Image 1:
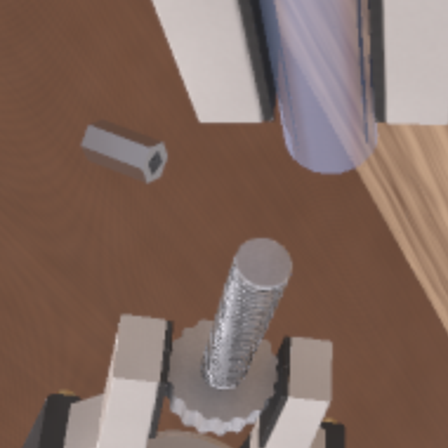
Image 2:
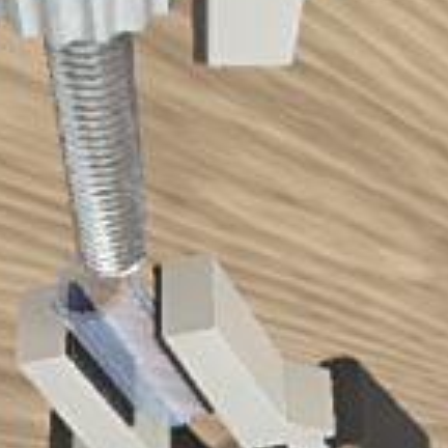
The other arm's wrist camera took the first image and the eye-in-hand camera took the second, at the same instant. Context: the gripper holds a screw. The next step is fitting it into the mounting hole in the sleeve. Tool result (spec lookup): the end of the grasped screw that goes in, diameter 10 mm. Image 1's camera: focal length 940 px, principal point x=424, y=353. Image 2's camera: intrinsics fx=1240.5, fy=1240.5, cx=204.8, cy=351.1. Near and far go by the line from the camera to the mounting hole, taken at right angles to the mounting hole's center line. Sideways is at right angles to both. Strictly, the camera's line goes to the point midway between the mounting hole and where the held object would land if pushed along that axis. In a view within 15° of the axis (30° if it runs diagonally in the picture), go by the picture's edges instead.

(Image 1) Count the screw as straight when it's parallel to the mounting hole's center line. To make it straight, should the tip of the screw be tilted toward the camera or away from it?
The tip should be tilted 6° away from the camera.

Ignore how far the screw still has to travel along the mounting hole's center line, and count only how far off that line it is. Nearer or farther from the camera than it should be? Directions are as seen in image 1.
nearer

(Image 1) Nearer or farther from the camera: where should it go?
farther

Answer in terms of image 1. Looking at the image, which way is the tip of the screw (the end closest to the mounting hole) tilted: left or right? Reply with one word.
right

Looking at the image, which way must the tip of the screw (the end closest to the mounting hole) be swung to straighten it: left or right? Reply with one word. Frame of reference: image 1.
left

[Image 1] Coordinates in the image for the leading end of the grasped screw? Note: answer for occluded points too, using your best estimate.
x=264, y=262

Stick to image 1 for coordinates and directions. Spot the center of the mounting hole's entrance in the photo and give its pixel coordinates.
x=331, y=135

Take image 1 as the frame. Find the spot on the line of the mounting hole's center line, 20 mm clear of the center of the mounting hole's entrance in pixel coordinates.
x=339, y=208

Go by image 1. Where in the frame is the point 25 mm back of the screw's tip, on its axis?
x=241, y=321

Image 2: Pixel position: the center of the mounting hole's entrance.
x=89, y=283

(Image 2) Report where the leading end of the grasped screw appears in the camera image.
x=112, y=249

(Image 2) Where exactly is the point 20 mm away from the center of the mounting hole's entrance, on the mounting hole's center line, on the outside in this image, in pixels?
x=36, y=213

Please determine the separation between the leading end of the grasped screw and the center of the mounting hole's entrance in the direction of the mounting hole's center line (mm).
21.2

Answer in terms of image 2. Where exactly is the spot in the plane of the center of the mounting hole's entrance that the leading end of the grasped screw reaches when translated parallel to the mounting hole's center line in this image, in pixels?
x=163, y=323

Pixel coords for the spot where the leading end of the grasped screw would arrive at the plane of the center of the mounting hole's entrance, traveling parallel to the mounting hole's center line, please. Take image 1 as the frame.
x=244, y=189
